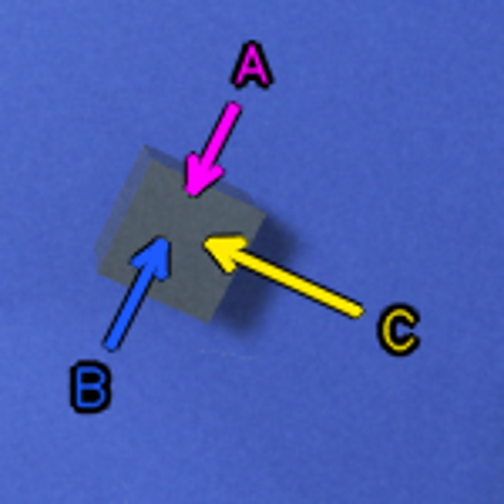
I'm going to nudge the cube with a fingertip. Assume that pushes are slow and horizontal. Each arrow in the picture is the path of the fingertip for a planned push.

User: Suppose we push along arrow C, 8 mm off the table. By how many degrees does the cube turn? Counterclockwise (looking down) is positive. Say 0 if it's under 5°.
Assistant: 0
